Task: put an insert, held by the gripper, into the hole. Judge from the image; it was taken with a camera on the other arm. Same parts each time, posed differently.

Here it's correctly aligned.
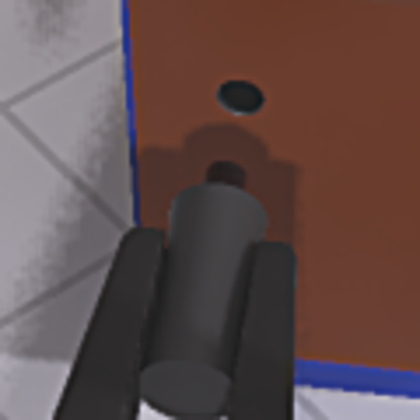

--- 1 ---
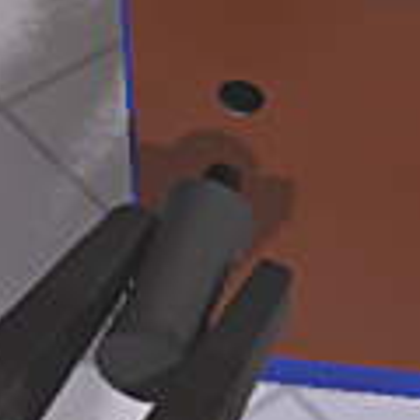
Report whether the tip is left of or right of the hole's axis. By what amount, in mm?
0 mm
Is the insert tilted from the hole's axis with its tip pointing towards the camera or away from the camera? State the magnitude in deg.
away, 3.6°

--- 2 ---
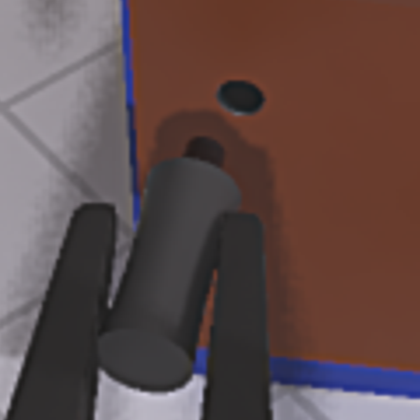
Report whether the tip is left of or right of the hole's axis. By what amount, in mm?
left, 2 mm

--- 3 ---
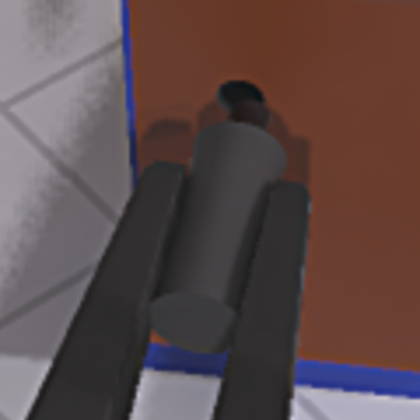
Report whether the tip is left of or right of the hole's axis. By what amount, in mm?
right, 1 mm
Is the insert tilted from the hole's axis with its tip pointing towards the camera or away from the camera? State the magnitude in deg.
towards, 2.6°

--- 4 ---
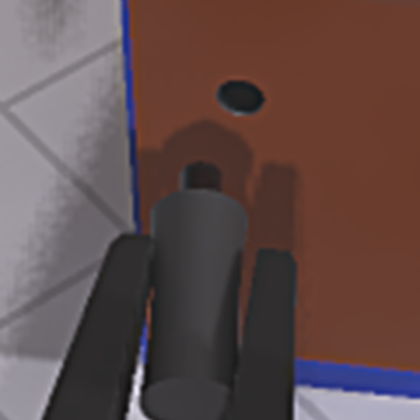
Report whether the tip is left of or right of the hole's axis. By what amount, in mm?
left, 2 mm
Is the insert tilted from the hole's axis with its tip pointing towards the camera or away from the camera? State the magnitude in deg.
towards, 2.7°

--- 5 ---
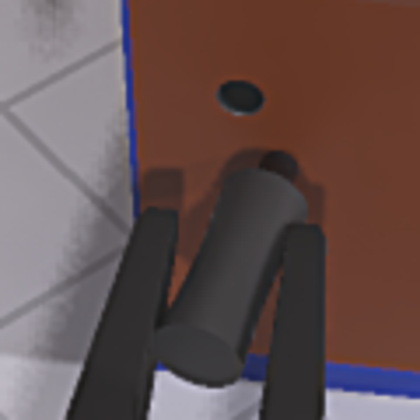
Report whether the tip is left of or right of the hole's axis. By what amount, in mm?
right, 5 mm
